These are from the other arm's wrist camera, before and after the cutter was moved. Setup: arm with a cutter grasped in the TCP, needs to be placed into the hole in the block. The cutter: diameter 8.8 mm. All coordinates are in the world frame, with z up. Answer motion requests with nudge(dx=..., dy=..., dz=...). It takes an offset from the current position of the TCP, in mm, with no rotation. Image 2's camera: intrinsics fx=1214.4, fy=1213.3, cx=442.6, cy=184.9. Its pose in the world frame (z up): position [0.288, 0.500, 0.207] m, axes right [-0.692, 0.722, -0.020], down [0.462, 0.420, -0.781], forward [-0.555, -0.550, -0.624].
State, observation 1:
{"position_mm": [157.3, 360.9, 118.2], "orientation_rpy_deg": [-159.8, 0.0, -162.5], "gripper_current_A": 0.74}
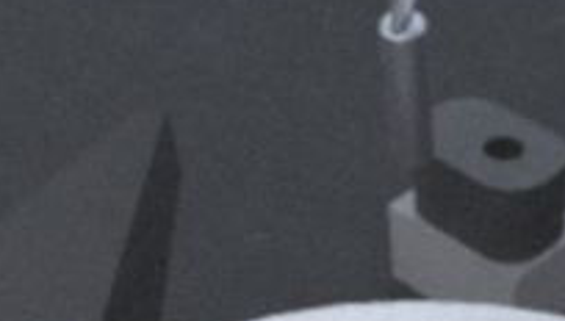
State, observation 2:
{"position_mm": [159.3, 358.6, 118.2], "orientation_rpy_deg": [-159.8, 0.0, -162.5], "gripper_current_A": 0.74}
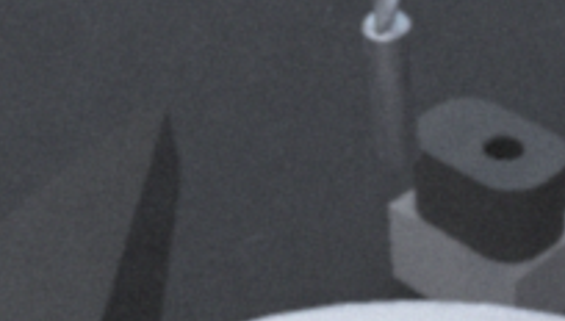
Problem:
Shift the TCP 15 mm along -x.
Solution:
nudge(dx=-15.0, dy=0.0, dz=0.0)

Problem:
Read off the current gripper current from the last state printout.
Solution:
0.74 A
